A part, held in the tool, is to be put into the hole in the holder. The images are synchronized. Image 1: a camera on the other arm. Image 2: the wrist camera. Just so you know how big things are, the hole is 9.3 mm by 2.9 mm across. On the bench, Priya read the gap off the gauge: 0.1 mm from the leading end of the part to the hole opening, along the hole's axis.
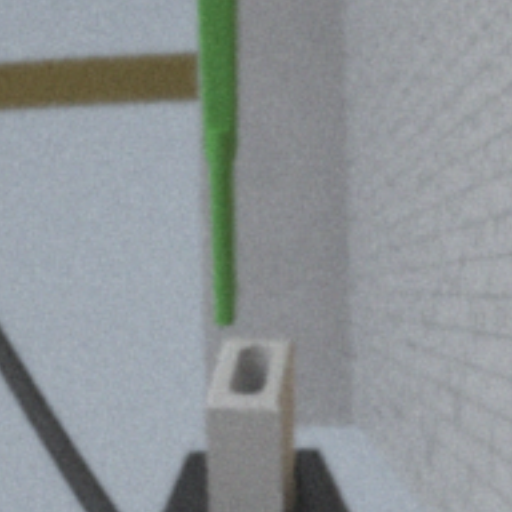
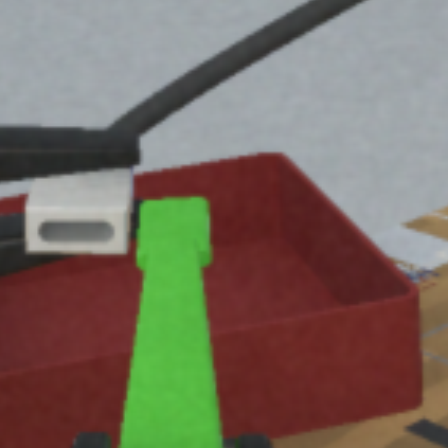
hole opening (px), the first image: (251, 369)
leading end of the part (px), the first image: (227, 309)
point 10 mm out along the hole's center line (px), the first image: (248, 256)
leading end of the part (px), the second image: (174, 205)
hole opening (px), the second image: (76, 231)
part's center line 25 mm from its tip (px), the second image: (173, 285)
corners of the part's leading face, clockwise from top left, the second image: (142, 200), (205, 196), (206, 210), (143, 213)
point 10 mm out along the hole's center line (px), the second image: (70, 262)
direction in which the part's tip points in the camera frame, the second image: [-0.03, -0.49, 0.87]
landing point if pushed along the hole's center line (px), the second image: (174, 204)
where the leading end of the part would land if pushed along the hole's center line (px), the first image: (227, 311)
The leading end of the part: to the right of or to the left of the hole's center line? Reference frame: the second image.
right
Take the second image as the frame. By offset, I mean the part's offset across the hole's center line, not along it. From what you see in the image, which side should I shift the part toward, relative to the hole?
The left
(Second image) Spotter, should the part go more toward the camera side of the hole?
No
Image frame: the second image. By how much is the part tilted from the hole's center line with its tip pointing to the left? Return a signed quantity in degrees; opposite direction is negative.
0
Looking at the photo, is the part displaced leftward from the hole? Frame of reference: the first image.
Yes
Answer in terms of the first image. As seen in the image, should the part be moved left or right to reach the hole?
Right
